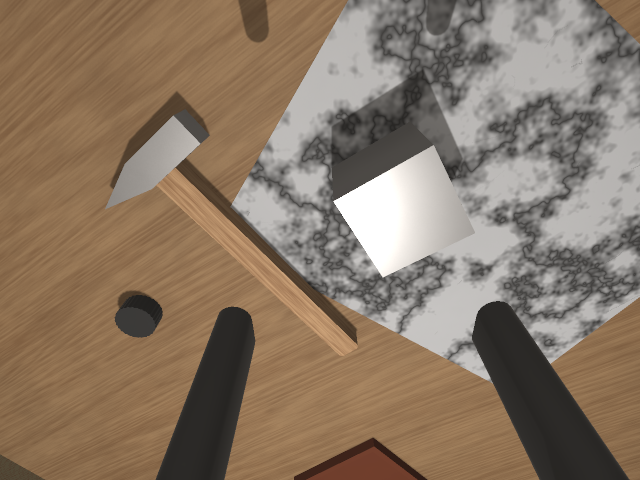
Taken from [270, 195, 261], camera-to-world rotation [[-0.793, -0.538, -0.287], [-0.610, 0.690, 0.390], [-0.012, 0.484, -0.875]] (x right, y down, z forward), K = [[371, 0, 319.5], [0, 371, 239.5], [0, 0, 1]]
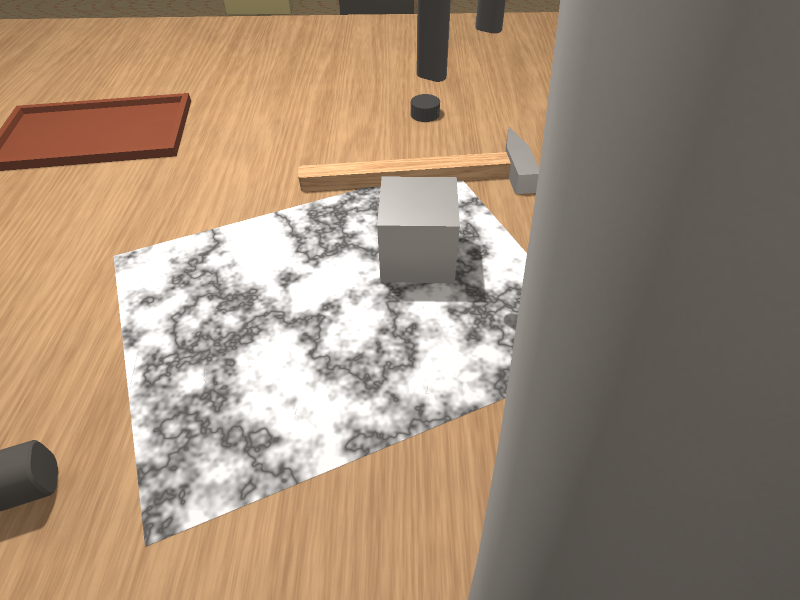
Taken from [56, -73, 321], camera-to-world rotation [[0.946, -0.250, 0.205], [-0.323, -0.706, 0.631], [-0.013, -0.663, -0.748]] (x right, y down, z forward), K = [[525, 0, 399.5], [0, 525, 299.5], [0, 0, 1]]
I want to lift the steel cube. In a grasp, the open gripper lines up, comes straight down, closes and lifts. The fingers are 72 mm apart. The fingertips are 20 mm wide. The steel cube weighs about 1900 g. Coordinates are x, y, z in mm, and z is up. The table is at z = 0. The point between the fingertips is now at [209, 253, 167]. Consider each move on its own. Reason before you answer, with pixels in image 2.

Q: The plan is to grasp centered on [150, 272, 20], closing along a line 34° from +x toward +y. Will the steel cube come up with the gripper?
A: Open fingertips: [353, 246] and [404, 203]
Their height above the table: 20 mm
Way in: clear.
The fingers overlap it by 43 mm from their tips.
They meet a corner or a slope.
That's too steep for friction to hold.
Answer: No.

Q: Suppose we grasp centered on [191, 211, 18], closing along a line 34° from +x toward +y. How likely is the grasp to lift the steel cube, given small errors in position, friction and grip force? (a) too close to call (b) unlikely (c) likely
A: Open fingertips: [423, 285] and [471, 236]
Their height above the table: 18 mm
Way in: clear.
The fingers overlap it by 44 mm from their tips.
They meet a corner or a slope.
That's too steep for friction to hold.
Answer: b

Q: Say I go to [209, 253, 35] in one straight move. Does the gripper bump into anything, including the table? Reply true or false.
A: Path of the gripper's tip: [461, 51] to [450, 208]
Height above the table: 167 mm to 35 mm
After 105 mm, a finger hits the steel cube at [415, 207].
Answer: true

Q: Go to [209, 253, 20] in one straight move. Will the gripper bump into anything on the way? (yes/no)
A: Path of the gripper's tip: [461, 51] to [449, 221]
Height above the table: 167 mm to 20 mm
After 105 mm, a finger hits the steel cube at [415, 207].
Answer: yes
